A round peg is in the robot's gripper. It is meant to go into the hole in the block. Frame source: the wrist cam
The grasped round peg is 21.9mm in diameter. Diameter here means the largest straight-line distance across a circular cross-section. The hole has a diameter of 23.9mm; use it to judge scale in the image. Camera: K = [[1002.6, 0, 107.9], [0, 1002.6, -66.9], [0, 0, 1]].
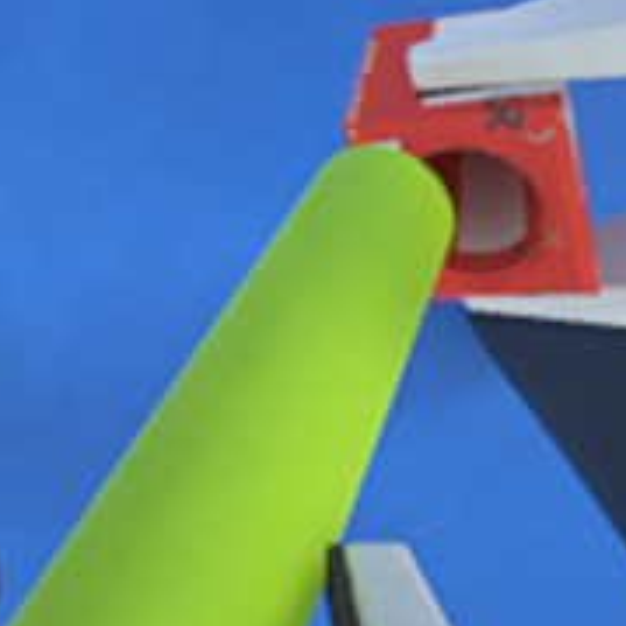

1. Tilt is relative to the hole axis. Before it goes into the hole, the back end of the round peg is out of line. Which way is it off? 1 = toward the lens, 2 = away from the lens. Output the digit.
1

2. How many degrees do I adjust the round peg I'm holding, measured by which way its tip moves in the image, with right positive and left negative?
-7.6°

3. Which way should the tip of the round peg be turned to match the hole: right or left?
Left

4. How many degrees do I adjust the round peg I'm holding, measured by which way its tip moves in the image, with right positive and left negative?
-7.6°

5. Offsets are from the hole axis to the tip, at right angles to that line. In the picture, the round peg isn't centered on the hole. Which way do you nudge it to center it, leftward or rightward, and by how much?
Rightward, 13 mm

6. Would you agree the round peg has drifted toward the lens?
Yes

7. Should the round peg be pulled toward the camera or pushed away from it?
pushed
